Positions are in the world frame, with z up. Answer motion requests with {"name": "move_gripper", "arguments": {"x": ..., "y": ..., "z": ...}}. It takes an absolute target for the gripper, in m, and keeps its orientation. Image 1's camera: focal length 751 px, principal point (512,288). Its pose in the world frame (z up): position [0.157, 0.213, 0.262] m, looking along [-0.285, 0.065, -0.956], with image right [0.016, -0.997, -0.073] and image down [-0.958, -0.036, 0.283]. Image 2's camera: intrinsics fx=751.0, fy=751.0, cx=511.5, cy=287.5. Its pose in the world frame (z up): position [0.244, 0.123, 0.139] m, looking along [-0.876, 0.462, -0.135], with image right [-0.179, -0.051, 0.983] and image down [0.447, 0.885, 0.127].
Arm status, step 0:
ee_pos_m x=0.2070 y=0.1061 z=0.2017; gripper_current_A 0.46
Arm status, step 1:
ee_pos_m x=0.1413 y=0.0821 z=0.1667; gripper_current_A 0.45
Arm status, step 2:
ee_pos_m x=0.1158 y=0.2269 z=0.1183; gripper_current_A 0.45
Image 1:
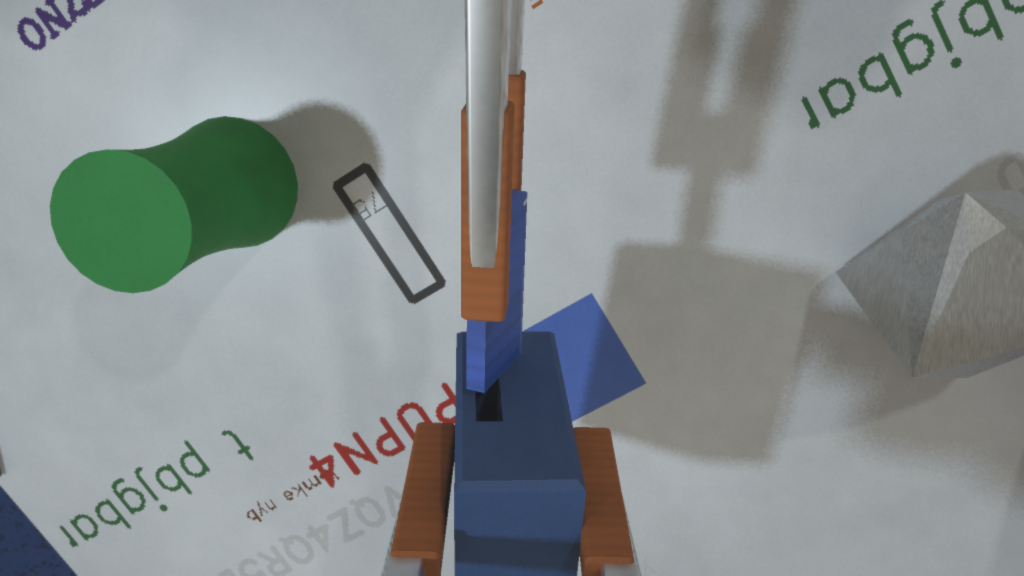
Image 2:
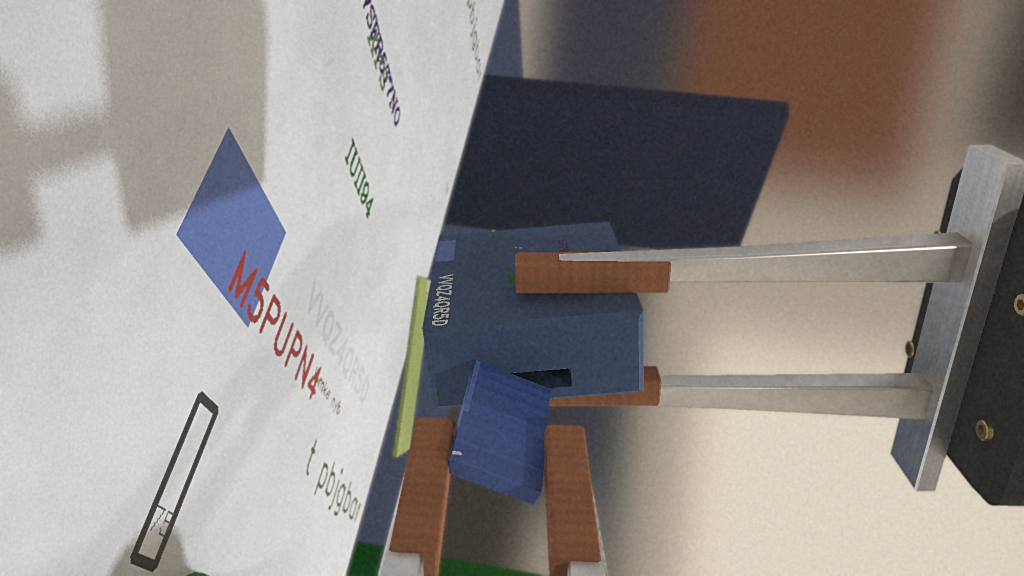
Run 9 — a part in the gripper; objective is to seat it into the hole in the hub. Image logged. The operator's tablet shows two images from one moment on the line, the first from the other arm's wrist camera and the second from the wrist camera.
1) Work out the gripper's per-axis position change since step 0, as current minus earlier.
x=-0.0912 y=0.1208 z=-0.0834

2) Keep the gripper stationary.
{"name": "move_gripper", "arguments": {"x": 0.1158, "y": 0.2269, "z": 0.1183}}

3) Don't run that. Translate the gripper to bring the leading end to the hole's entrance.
{"name": "move_gripper", "arguments": {"x": 0.1135, "y": 0.2279, "z": 0.1226}}
